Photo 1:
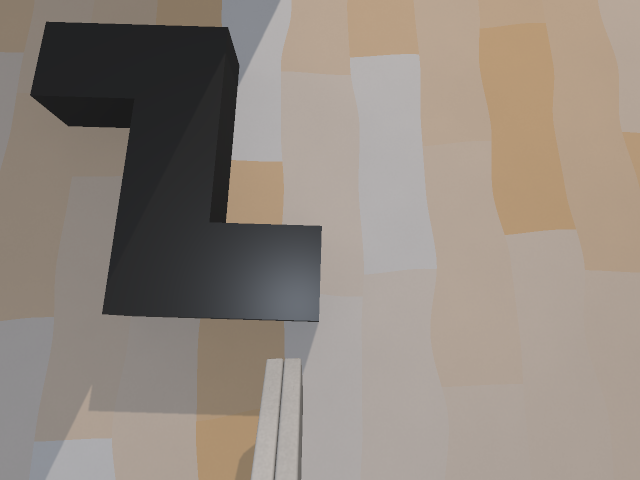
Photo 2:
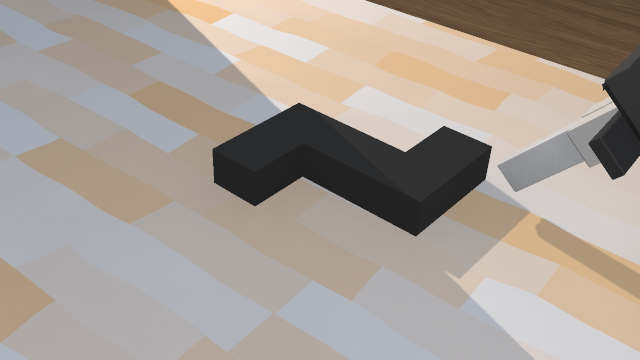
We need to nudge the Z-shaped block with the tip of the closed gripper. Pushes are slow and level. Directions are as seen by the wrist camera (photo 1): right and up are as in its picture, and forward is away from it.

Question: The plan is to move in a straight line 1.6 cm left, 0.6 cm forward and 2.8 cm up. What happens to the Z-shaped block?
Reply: It slides along with almost no turn.

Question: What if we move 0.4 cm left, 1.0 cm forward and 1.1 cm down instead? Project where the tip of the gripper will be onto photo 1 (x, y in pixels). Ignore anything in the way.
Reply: [276, 399]
